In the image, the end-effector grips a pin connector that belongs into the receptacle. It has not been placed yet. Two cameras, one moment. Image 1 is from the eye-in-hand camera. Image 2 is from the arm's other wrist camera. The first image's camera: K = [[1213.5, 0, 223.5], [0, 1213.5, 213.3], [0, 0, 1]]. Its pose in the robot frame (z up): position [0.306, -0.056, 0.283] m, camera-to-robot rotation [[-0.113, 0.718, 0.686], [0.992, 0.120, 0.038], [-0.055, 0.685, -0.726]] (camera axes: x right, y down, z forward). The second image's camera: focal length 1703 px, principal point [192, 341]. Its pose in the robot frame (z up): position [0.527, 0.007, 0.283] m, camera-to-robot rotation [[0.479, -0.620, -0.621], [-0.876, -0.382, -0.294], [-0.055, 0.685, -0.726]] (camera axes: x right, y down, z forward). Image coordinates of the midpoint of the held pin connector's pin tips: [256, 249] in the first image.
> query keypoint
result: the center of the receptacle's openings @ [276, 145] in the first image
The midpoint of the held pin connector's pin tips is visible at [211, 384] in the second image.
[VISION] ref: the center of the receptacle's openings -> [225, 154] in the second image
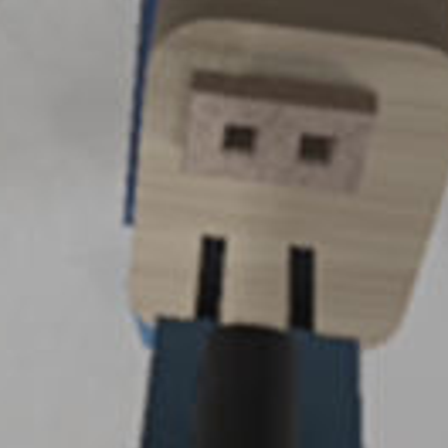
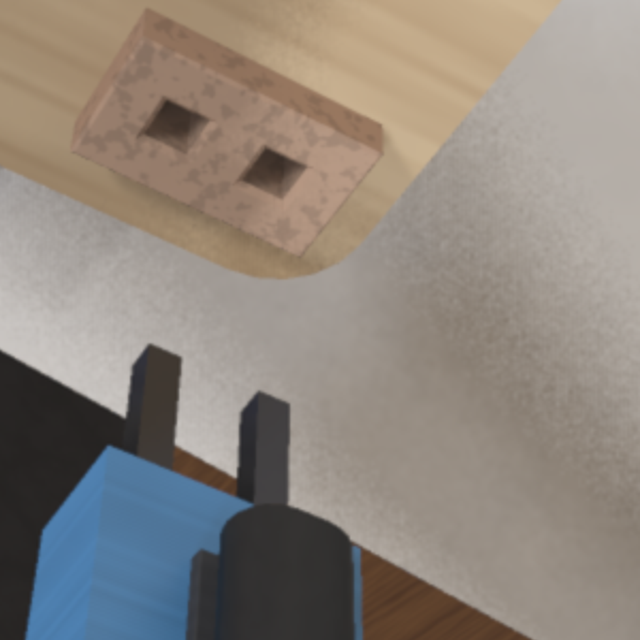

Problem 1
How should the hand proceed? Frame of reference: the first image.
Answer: Move the pin connector 2.2 mm right and 5.6 mm farther from the camera. Then slide it straight in.
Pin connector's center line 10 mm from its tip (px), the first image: [254, 304]
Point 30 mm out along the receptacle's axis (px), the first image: [271, 284]
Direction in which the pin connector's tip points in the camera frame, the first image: [0.06, -0.69, 0.73]
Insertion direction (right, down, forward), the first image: [0.06, -0.69, 0.73]
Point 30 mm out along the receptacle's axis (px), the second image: [212, 348]
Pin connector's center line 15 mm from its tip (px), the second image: [203, 501]
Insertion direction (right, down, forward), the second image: [0.06, -0.69, 0.73]
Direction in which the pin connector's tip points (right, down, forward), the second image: [0.06, -0.69, 0.73]
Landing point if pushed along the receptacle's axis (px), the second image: [224, 198]
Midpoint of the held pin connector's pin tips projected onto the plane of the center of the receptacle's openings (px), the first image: [263, 117]

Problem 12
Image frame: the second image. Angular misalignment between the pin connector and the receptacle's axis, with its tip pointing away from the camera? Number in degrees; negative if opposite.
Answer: 0
